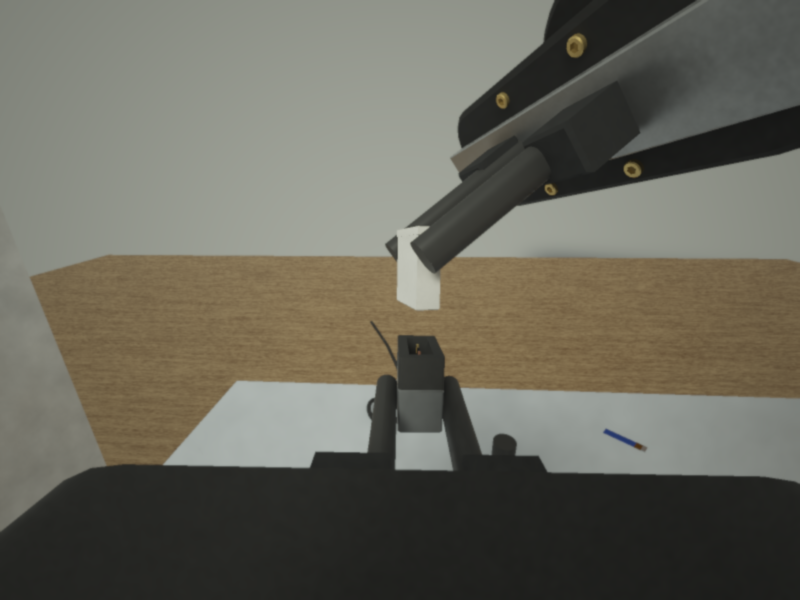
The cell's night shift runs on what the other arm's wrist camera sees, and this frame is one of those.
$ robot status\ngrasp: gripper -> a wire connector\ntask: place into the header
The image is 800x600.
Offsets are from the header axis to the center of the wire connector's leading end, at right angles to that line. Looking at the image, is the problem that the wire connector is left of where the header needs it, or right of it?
It's left of it.

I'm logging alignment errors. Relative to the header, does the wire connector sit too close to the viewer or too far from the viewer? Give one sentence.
It sits too close to the viewer.
